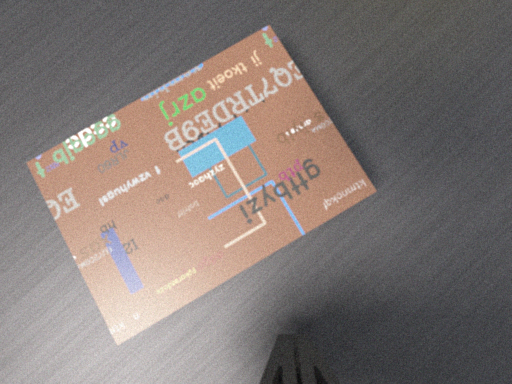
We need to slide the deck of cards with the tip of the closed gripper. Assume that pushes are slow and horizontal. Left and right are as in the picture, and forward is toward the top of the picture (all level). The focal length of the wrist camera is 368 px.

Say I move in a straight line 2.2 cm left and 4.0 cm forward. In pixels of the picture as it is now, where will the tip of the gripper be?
(228, 227)

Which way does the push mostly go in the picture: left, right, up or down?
up

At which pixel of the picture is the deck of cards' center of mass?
(202, 181)

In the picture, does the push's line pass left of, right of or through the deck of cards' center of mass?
Through it

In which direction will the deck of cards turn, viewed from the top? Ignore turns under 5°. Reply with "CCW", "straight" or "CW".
straight

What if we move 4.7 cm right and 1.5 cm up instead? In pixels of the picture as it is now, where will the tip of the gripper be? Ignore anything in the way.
(456, 360)

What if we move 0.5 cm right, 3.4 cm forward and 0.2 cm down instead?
(306, 244)

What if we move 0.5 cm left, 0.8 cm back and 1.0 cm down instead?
(278, 361)

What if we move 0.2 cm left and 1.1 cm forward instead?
(286, 311)
